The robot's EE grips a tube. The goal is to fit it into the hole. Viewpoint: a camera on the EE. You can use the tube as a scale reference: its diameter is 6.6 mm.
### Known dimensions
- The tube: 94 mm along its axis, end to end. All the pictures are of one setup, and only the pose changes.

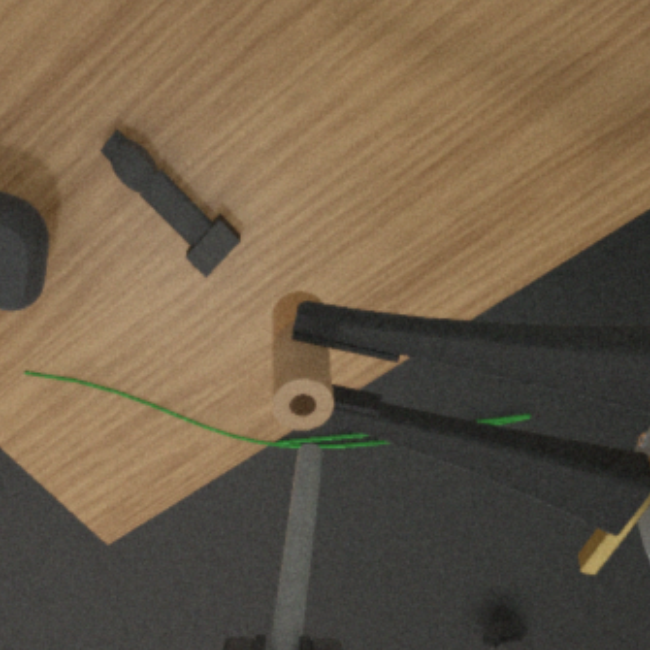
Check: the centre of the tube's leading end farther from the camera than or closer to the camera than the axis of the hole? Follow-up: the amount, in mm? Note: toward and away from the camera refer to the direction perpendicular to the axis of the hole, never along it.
4.2 mm closer
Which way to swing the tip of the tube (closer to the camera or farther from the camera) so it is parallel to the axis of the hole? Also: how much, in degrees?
1 deg farther
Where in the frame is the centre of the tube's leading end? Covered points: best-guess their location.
x=310, y=453

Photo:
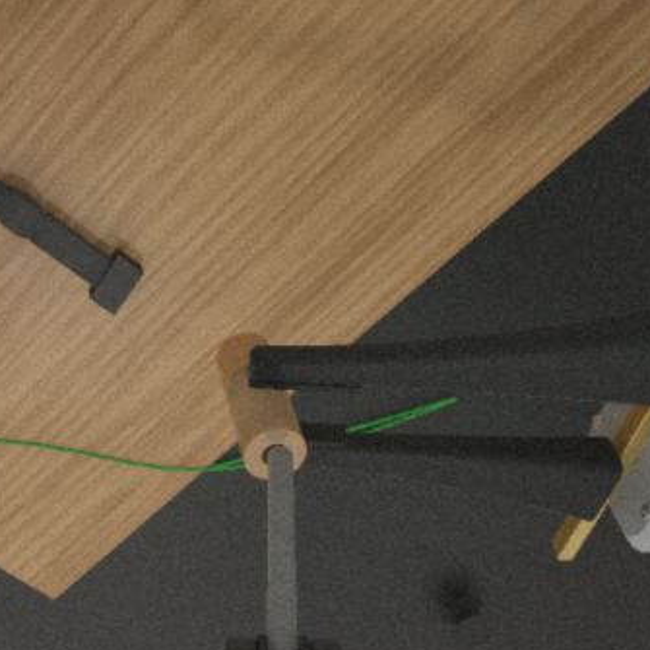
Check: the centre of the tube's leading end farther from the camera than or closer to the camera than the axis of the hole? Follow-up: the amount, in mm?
5.7 mm closer
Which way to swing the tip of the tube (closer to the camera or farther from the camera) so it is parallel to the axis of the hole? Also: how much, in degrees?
3 deg closer
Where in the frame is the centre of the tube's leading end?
x=280, y=455

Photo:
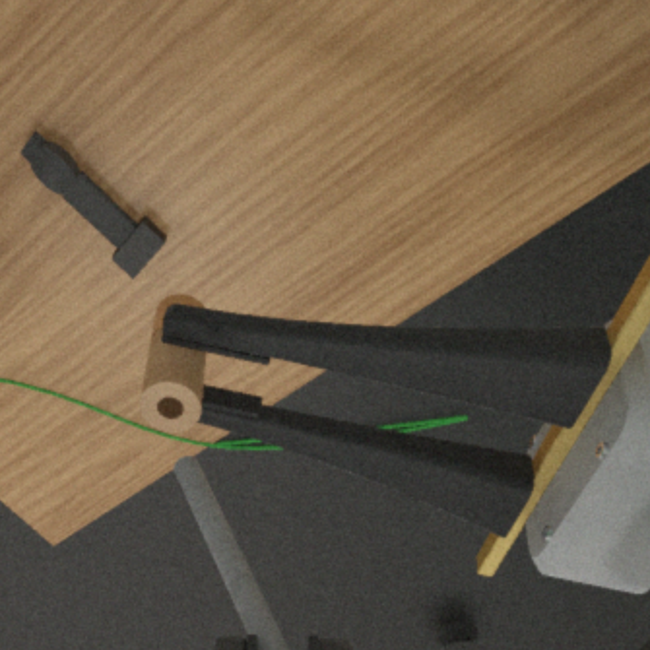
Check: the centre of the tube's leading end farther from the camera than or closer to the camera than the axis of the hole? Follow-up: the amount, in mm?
5.2 mm closer
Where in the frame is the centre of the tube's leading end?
x=185, y=465

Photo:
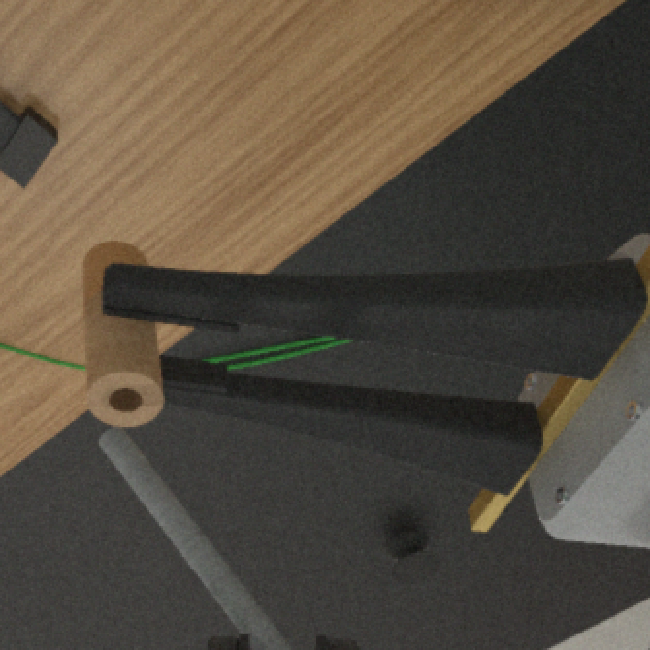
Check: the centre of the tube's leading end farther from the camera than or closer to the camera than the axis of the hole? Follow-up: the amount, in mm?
1.9 mm farther
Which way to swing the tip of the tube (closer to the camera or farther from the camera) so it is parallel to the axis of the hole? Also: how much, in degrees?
9 deg farther
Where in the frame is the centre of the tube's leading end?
x=111, y=436

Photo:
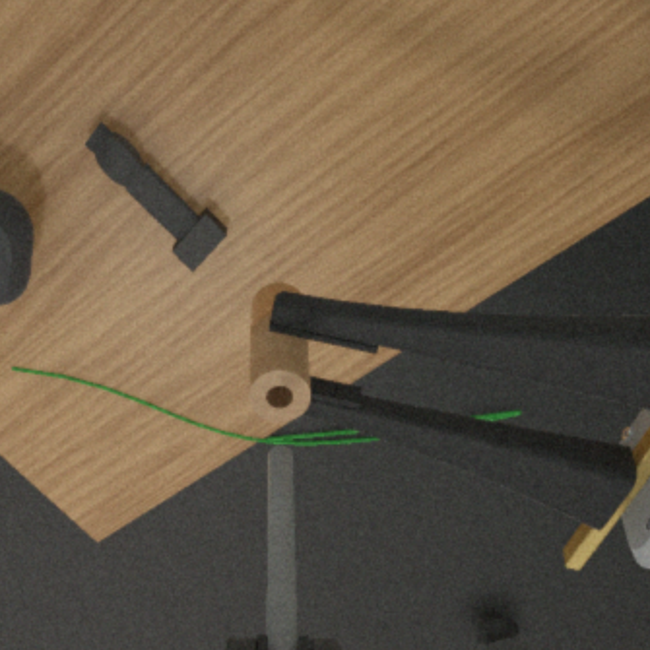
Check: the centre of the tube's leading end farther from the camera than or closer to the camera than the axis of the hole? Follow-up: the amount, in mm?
0.0 mm
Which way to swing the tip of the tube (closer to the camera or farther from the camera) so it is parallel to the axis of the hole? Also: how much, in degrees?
0 deg
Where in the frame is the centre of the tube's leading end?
x=280, y=455

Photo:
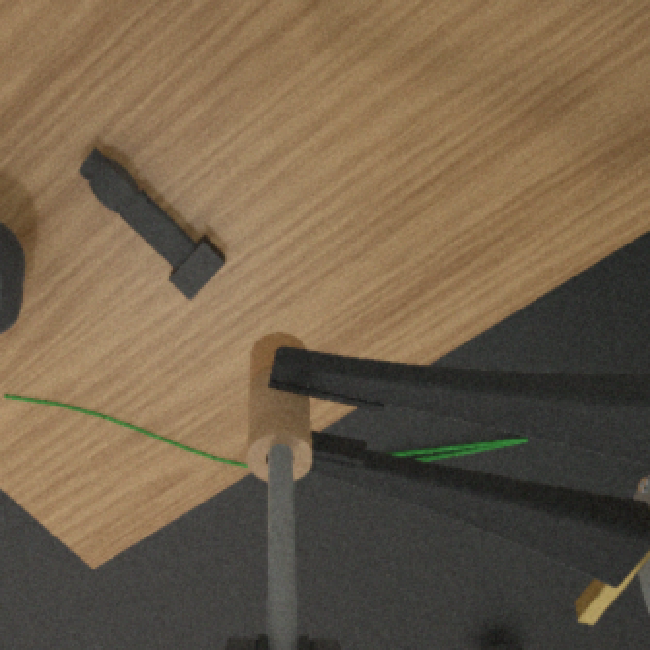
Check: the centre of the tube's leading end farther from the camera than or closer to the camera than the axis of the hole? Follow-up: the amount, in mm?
3.7 mm closer
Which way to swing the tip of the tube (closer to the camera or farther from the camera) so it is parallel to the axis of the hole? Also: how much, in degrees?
0 deg
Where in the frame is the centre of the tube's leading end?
x=280, y=453

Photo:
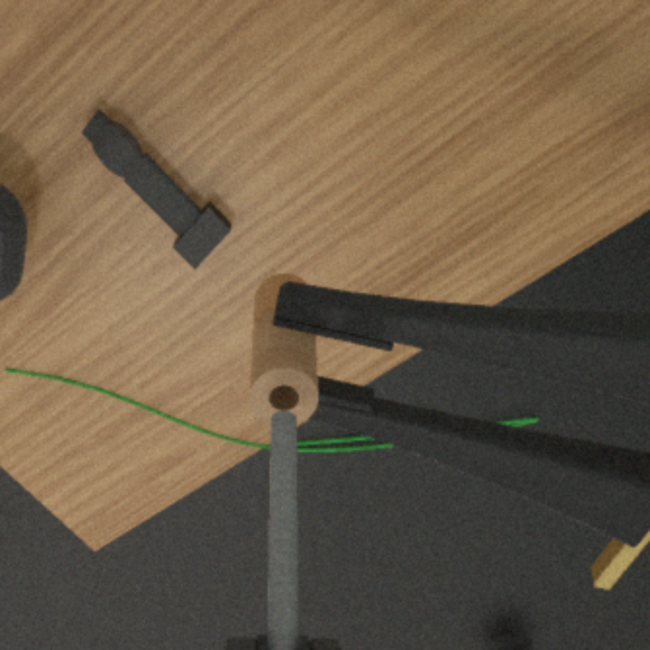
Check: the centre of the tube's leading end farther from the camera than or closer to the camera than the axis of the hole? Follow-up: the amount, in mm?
0.1 mm farther
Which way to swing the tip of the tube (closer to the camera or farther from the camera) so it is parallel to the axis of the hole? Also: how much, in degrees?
12 deg farther
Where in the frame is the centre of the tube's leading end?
x=283, y=419

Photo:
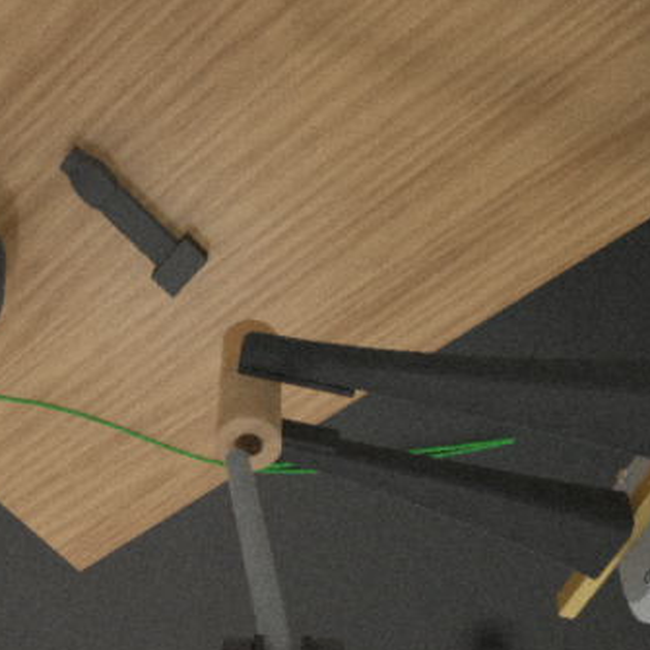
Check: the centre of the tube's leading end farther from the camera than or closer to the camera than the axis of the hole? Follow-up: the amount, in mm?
2.2 mm farther
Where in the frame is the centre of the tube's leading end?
x=237, y=459
